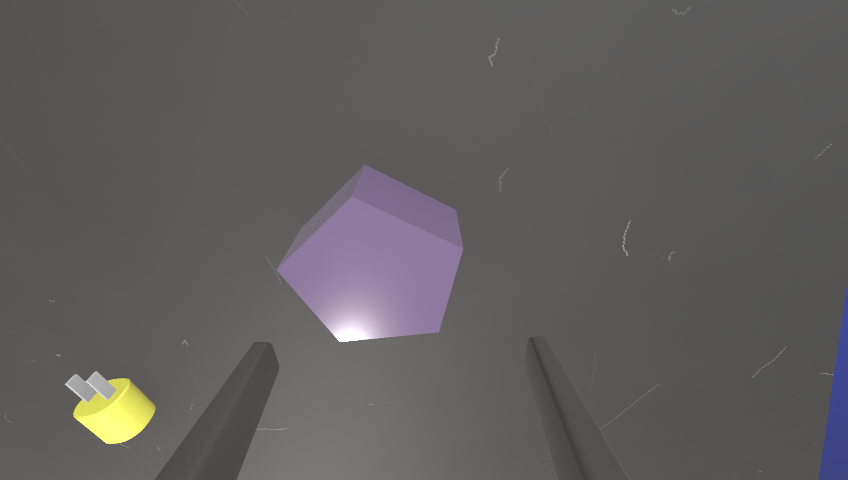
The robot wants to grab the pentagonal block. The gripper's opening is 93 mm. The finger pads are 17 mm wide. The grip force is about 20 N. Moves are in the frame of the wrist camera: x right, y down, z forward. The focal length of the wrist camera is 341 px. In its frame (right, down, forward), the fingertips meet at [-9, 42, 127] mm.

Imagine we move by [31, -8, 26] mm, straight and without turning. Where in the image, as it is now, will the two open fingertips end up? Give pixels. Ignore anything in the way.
[369, 317] and [578, 313]

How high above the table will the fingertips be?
24 mm

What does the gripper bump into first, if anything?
The pentagonal block
